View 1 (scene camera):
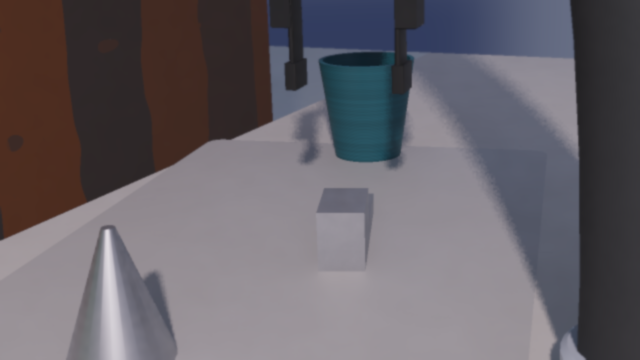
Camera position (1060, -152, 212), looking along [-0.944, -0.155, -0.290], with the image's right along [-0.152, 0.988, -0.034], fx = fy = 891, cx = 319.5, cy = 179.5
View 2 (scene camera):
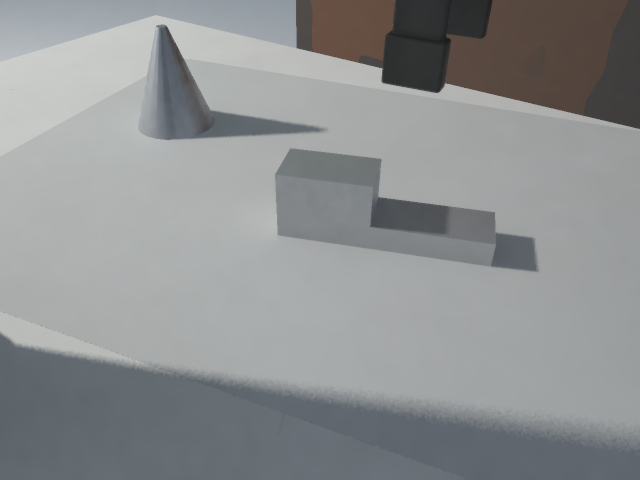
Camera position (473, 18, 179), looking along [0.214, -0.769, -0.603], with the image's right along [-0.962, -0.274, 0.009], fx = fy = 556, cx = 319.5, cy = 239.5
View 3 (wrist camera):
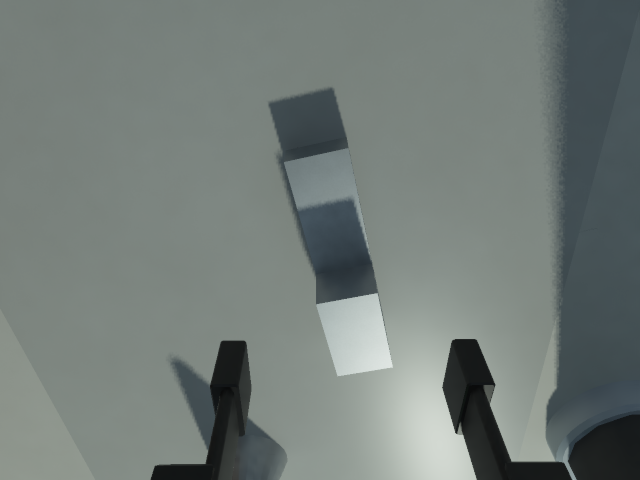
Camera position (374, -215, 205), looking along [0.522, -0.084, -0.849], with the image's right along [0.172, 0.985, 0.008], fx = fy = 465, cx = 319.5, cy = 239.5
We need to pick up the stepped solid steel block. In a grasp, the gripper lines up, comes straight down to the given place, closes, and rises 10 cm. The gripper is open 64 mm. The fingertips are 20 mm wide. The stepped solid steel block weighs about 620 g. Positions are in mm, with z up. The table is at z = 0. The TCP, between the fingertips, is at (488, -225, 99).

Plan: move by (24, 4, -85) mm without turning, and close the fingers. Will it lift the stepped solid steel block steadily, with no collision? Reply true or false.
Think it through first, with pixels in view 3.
Open fingertips: (289, 269) and (415, 269)
Their height above the table: 13 mm
Way in: clear.
The fingers overlap it by 24 mm from their tips.
Width at the pads: 32 mm
Once gripped, the pads press on it about 5° from head-on.
Weight: about 620 g
Center of mass: (346, 280), 4 mm horizontally from the middle of where it's gripped
The pads can hold that.
Answer: true

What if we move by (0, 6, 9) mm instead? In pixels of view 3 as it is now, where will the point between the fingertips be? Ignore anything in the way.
(367, 385)

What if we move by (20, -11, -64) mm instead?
(322, 294)

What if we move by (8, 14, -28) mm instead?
(383, 318)

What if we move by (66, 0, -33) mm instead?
(363, 410)

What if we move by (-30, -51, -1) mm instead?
(167, 314)

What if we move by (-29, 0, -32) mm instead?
(331, 238)

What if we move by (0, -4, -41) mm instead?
(332, 287)

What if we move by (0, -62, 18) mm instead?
(147, 437)
